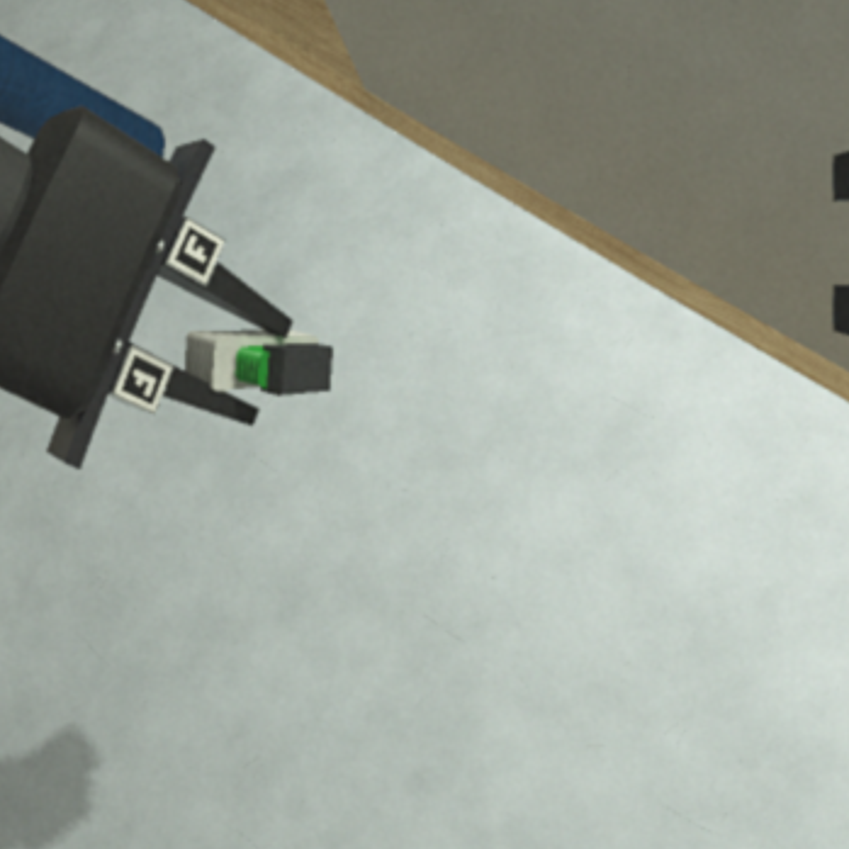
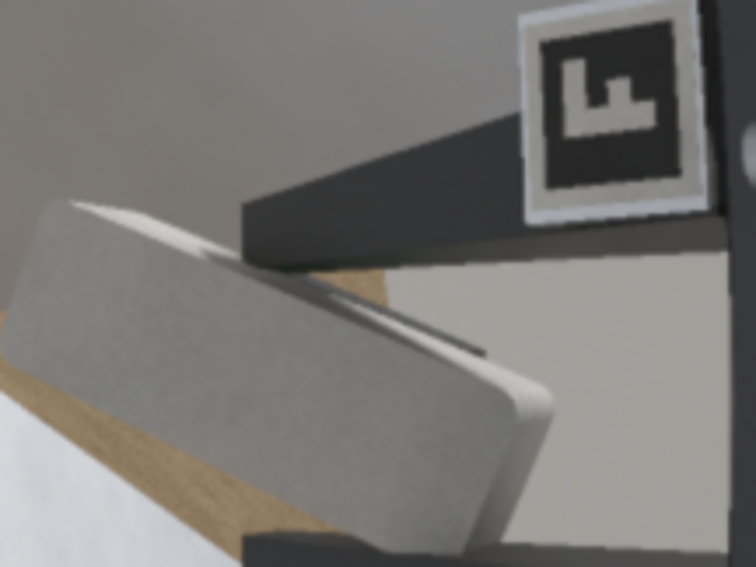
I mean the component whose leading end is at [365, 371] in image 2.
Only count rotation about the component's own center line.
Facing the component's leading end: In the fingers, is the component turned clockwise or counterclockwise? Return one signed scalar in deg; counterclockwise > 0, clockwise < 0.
23
